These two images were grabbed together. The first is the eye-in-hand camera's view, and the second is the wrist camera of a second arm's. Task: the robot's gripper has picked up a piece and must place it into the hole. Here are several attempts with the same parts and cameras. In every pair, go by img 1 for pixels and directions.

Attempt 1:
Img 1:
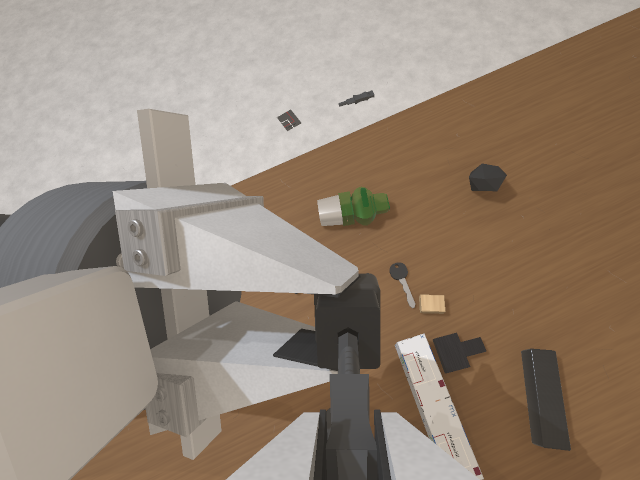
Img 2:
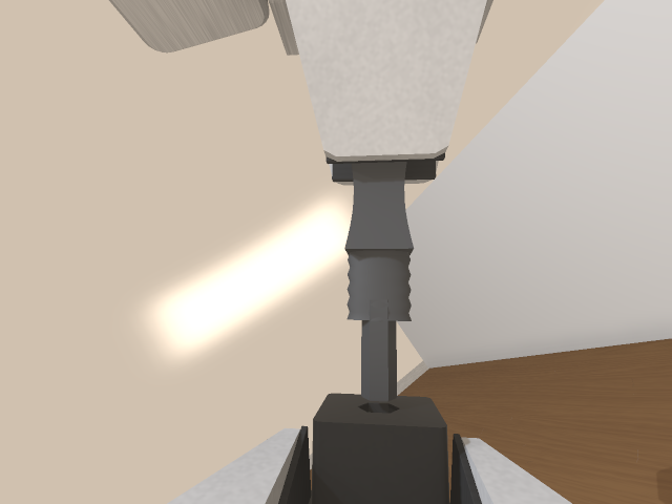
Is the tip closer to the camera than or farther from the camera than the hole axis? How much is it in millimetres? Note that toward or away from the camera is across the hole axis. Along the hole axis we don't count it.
0.0 mm
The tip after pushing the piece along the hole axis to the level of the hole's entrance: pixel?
[347, 338]

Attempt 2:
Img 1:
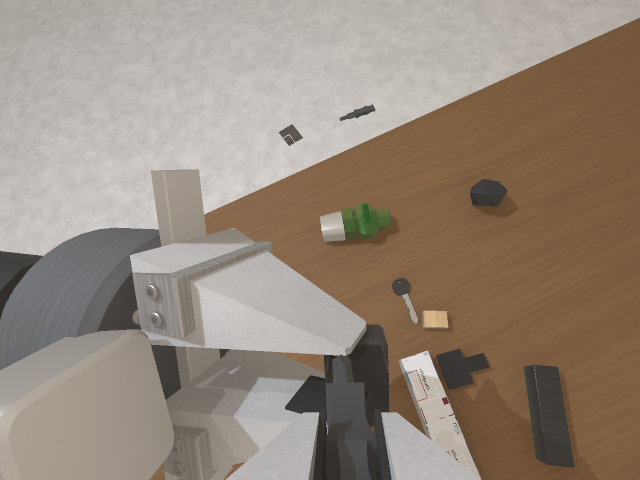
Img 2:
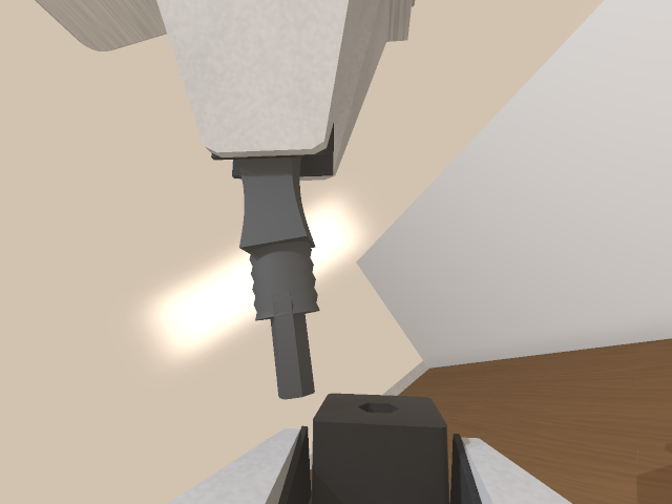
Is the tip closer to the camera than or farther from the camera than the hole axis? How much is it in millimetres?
Closer, 11.2 mm
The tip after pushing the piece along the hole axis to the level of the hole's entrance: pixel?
[341, 359]

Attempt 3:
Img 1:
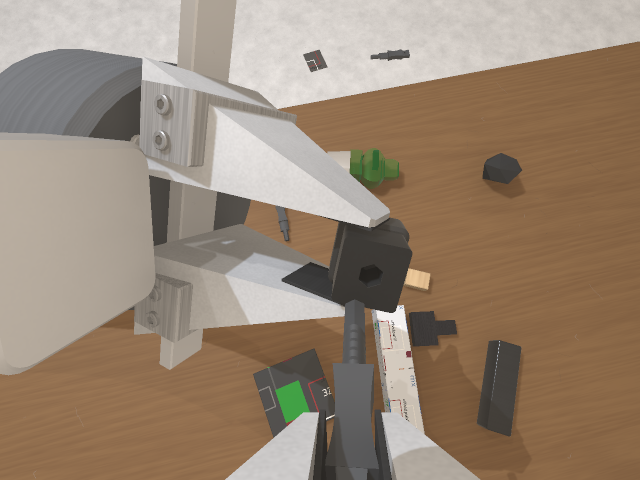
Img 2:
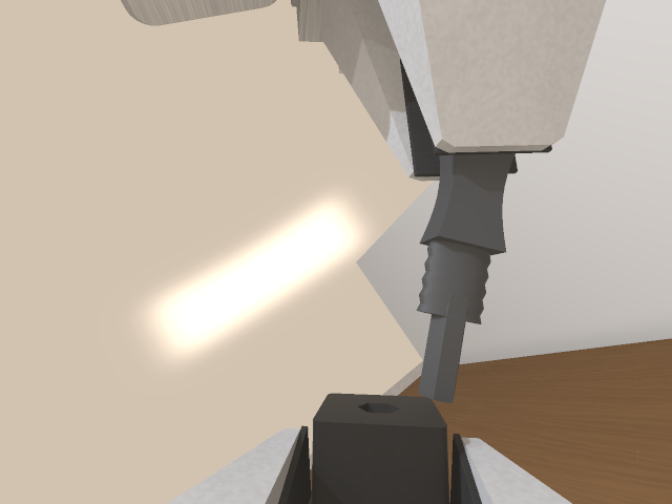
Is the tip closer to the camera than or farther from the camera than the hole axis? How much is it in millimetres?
Farther, 6.8 mm
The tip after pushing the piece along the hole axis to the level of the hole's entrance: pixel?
[354, 303]

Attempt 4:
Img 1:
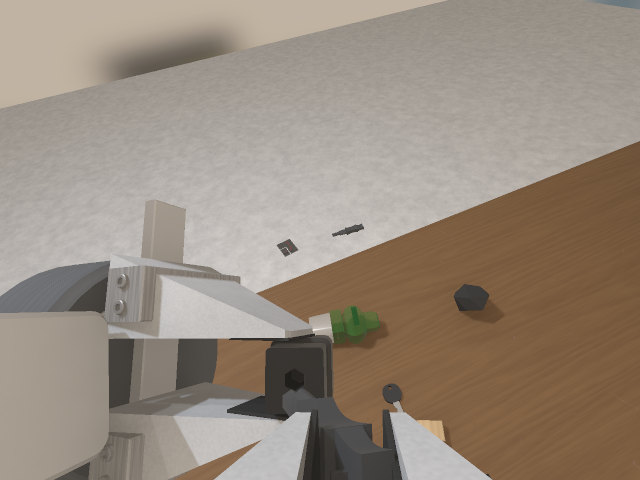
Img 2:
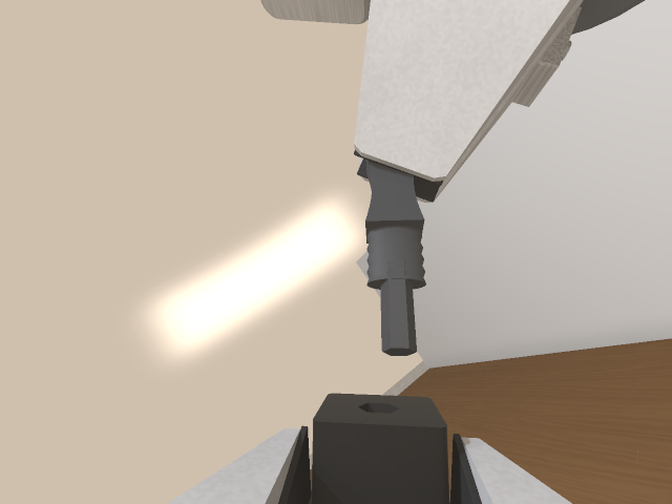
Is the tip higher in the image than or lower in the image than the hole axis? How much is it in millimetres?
Lower, 3.1 mm
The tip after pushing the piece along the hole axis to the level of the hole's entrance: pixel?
[295, 392]
